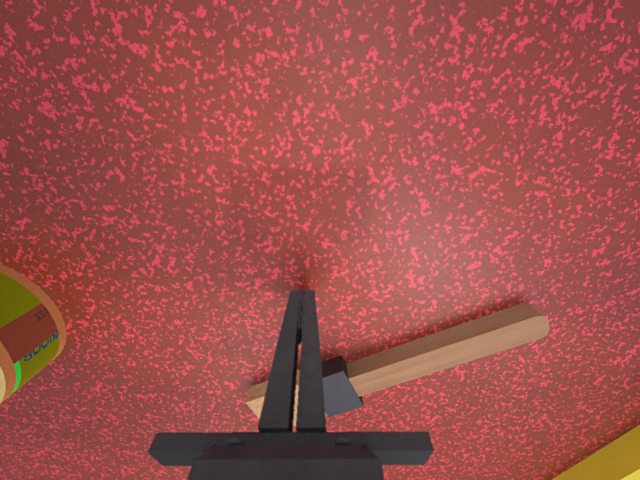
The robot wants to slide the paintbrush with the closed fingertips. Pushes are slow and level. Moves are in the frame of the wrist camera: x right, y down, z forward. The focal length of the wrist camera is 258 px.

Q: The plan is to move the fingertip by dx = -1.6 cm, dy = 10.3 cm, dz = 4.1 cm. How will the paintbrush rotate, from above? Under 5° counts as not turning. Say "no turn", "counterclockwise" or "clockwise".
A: counterclockwise

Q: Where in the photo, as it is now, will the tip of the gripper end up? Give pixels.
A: (285, 424)

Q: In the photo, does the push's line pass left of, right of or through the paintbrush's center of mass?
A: Left of it

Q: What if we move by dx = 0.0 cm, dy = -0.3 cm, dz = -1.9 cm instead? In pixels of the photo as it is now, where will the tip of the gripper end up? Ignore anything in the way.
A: (300, 299)

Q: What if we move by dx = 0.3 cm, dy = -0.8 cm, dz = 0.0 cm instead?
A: (308, 284)

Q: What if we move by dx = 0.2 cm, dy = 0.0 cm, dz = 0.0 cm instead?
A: (305, 297)
